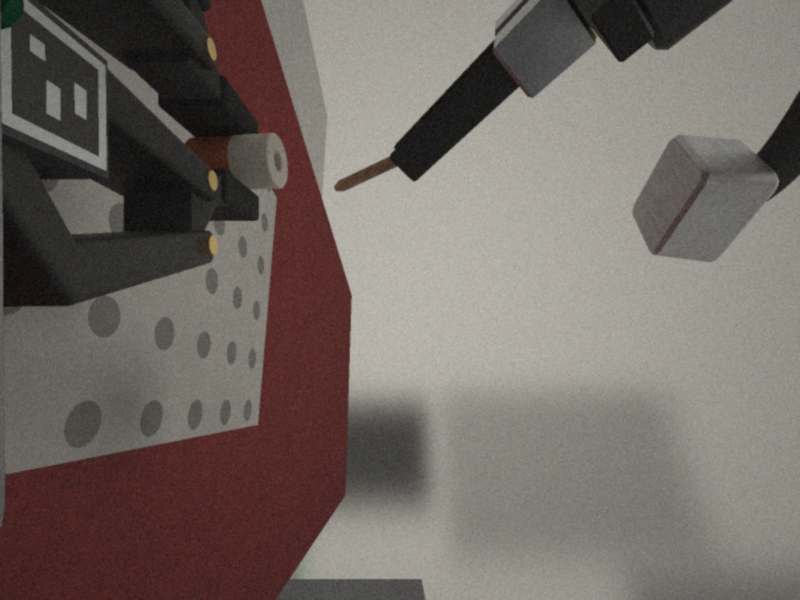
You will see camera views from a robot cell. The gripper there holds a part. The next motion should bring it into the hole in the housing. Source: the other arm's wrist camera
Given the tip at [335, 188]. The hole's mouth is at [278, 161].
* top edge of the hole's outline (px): [277, 150]
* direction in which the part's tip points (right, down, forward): [-0.91, 0.35, 0.22]
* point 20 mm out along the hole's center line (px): [341, 157]
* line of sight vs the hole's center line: 69 deg
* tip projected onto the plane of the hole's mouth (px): [310, 189]
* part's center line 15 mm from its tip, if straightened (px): [373, 187]
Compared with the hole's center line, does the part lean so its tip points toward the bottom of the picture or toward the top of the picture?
down
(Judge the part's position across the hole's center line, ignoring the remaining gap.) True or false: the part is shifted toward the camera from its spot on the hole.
False
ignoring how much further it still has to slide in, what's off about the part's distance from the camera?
it's too far
